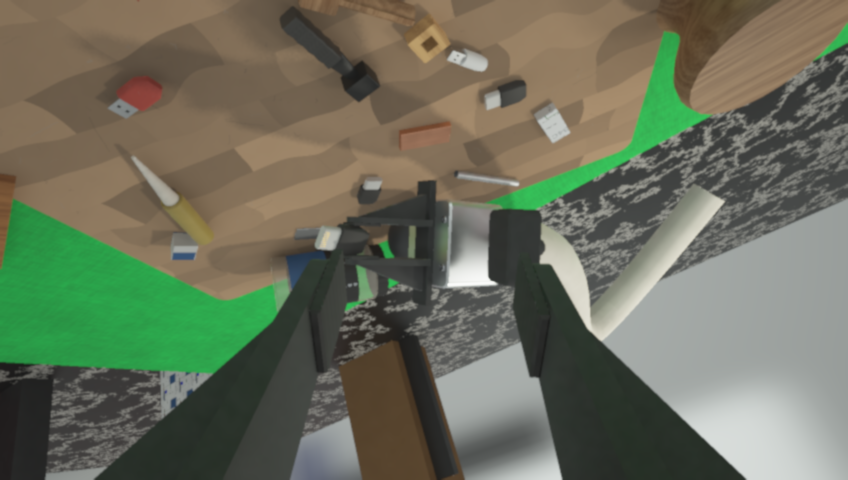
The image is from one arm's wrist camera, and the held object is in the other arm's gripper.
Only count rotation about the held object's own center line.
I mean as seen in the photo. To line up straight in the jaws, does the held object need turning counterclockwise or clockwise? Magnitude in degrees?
26 degrees counterclockwise
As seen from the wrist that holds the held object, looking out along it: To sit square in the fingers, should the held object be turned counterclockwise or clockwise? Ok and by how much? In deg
26 degrees clockwise
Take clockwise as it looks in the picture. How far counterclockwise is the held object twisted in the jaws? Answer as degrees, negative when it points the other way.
-26
